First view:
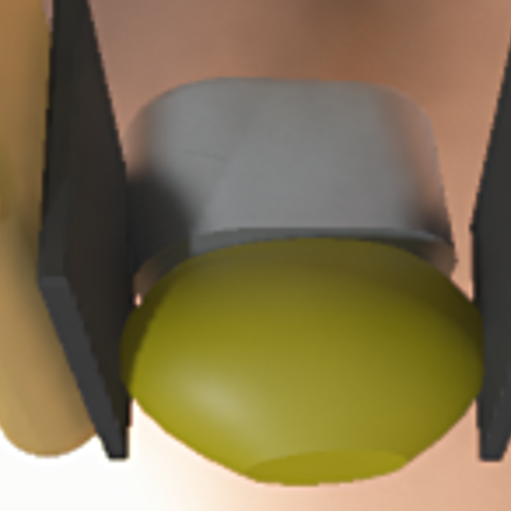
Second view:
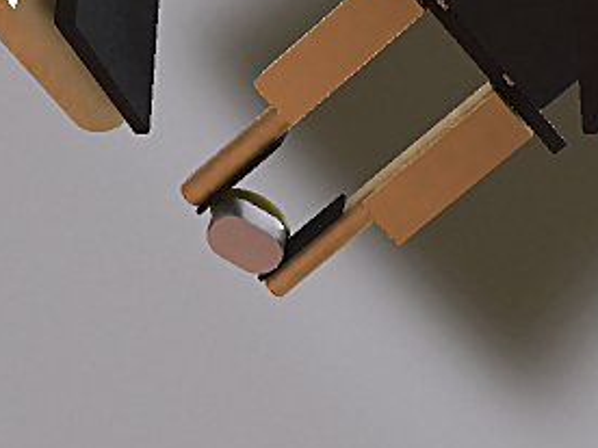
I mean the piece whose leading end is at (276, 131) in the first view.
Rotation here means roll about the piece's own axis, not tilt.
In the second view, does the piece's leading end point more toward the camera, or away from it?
Toward
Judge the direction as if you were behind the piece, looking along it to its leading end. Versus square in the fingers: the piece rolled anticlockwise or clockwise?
Clockwise
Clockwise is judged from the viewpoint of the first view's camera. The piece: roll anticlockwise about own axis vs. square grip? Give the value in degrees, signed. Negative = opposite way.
-15
